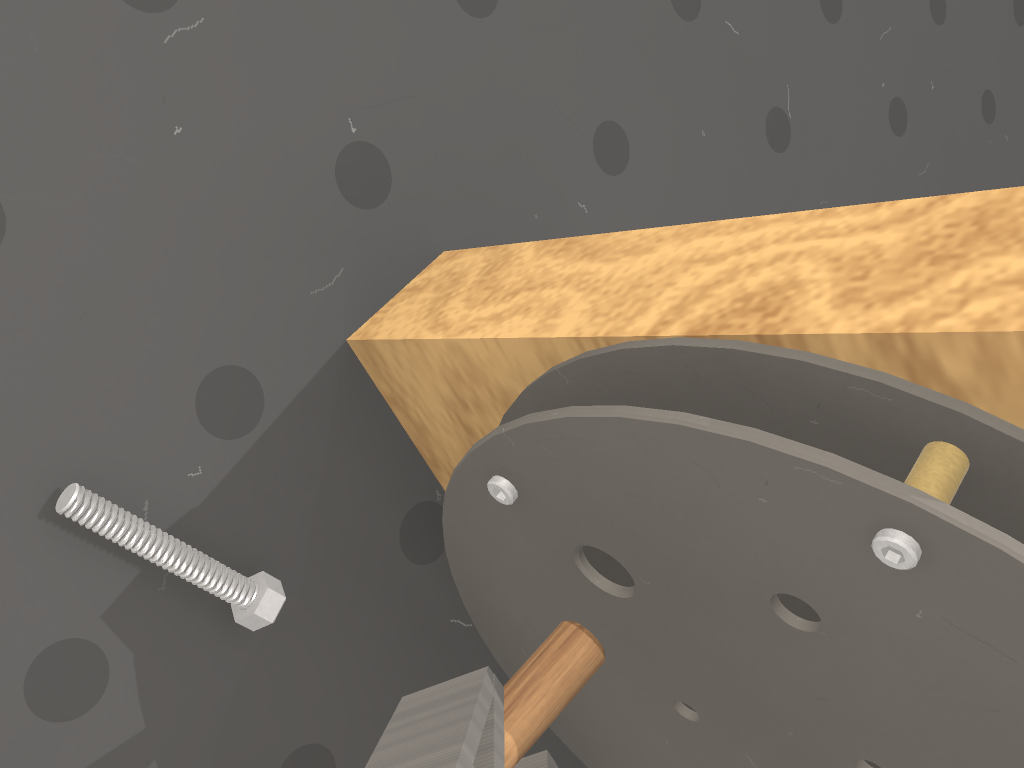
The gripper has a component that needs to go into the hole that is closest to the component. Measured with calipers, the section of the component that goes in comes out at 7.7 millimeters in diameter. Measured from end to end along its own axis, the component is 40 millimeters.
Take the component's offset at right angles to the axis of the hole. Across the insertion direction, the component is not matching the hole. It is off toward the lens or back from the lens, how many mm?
Toward the lens, 3 mm.
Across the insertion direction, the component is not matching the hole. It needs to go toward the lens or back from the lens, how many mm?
Back from the lens, 3 mm.
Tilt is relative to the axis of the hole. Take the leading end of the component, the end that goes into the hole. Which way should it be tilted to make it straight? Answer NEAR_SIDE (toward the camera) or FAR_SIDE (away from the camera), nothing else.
FAR_SIDE
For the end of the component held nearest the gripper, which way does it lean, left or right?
left
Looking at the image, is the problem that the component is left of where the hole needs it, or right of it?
It's right of it.
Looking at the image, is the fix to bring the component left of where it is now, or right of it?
The fix is to bring it left.
